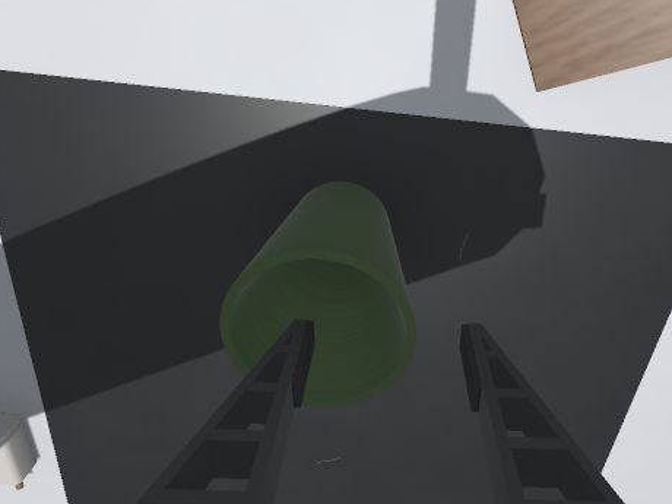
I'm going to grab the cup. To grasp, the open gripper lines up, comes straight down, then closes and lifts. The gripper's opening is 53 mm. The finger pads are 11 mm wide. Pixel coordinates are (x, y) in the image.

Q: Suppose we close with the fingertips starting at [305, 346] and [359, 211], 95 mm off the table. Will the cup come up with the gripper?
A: No.
